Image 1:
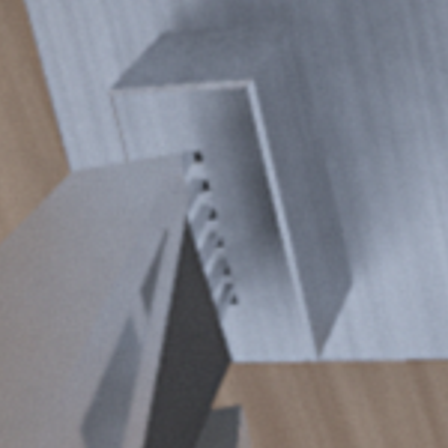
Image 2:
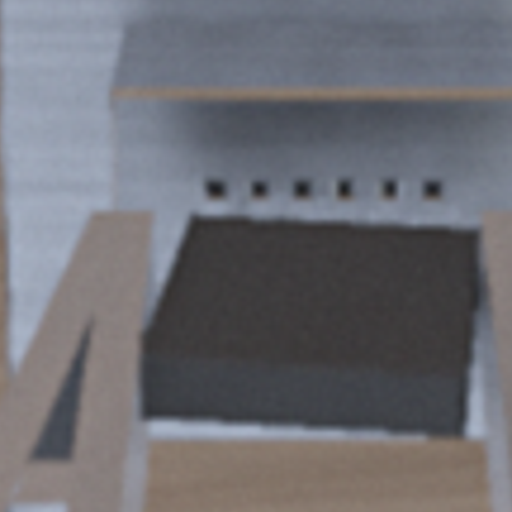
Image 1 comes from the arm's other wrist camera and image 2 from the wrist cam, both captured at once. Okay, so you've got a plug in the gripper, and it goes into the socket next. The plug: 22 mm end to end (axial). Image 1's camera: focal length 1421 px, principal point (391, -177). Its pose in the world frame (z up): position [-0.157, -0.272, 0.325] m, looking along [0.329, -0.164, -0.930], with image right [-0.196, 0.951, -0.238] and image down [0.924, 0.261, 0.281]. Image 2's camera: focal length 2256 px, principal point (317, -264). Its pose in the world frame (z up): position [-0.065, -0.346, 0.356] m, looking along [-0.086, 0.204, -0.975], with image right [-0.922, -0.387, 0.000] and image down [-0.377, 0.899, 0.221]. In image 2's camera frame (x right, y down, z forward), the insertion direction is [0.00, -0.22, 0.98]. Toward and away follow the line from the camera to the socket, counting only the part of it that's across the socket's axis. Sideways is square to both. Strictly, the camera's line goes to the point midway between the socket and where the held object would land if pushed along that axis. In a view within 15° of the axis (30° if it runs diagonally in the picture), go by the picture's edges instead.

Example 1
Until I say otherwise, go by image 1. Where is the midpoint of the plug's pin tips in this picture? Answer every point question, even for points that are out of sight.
(210, 222)

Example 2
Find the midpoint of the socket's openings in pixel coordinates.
(212, 230)

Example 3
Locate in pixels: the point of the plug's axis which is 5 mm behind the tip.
(188, 264)

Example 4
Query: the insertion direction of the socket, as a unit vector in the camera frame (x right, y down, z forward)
[0.24, -0.28, 0.93]

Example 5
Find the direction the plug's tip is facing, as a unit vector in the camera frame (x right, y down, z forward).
[0.21, -0.38, 0.90]

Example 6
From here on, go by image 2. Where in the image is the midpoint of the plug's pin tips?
(345, 203)

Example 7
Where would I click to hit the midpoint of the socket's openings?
(324, 190)

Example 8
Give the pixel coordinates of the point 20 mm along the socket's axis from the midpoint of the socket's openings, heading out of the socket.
(325, 358)

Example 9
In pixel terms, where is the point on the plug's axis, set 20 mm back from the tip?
(305, 375)

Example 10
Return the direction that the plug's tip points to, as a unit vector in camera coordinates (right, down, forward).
[0.11, -0.22, 0.97]

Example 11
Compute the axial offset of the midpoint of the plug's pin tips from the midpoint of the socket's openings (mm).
0.9 mm

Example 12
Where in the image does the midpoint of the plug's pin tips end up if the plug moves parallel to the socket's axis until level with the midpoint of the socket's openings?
(344, 197)

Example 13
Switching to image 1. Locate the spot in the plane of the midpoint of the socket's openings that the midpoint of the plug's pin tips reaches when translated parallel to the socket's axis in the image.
(214, 216)

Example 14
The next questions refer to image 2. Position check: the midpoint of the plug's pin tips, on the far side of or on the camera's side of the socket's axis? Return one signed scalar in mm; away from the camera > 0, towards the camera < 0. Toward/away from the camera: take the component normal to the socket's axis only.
+0.4

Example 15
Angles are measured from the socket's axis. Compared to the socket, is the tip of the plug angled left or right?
Right.

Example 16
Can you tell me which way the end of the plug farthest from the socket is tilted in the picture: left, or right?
Left
